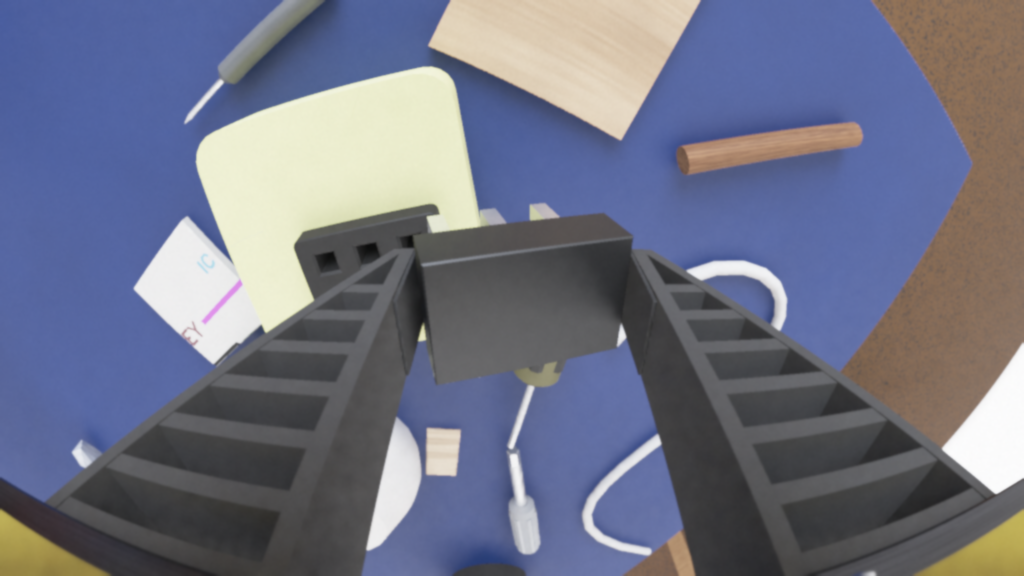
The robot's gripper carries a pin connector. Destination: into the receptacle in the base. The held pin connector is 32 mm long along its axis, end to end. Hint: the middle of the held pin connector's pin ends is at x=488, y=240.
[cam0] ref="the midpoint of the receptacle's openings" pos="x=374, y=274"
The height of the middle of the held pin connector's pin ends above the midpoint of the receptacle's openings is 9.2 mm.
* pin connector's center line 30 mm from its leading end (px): x=530, y=308
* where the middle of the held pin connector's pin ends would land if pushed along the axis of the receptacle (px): x=485, y=225
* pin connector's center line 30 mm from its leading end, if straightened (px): x=499, y=311
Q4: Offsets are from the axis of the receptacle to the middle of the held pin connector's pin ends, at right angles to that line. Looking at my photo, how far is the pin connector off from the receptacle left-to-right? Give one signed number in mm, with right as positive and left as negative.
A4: +27 mm
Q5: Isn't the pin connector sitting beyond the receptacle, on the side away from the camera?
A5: No
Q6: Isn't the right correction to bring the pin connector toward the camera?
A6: No
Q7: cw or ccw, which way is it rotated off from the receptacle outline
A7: cw
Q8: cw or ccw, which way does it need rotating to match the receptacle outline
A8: ccw
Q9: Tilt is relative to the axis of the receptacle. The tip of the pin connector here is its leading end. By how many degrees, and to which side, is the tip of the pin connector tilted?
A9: 11° to the left
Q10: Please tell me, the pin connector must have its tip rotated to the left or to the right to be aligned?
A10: To the right.
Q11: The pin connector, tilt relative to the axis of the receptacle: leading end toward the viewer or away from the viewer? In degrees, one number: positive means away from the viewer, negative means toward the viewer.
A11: 2
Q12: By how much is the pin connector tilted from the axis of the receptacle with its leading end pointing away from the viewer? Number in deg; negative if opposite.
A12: 2
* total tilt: 11 degrees
